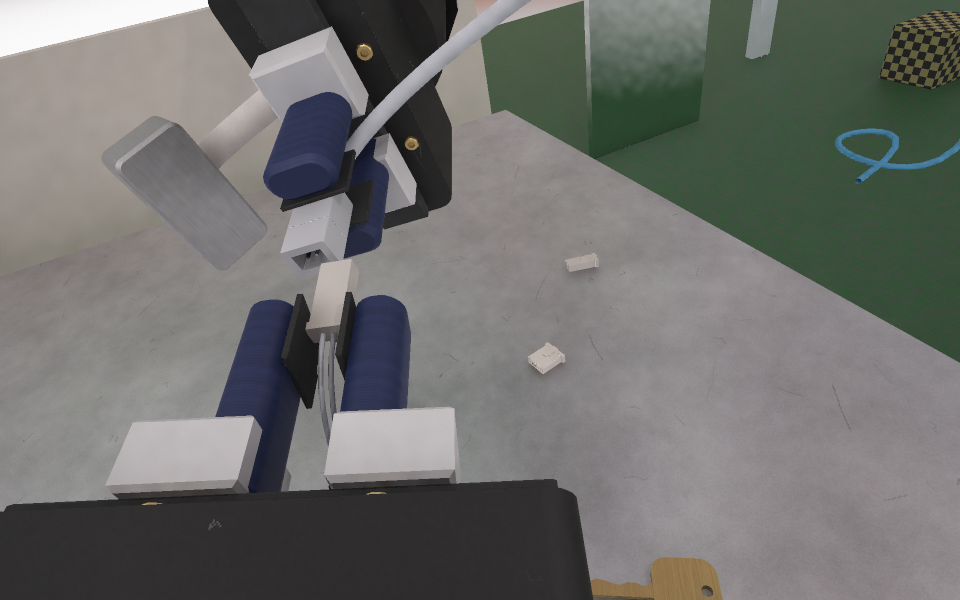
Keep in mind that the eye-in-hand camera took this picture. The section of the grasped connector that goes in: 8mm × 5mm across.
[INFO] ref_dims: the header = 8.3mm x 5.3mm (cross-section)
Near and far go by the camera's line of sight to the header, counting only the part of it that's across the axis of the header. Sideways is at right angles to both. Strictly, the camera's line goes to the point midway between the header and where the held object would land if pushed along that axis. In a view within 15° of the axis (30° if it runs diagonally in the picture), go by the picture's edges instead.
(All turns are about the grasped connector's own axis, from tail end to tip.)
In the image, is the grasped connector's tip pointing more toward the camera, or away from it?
away
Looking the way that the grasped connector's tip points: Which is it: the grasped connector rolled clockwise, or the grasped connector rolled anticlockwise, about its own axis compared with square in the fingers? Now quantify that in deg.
anticlockwise, 9.8°
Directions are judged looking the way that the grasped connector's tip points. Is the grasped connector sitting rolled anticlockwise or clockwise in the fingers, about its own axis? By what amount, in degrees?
anticlockwise, 9.8°
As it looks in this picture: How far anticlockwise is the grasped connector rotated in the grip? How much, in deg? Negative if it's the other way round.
9.8
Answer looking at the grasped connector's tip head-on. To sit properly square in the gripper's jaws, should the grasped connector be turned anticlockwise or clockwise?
anticlockwise
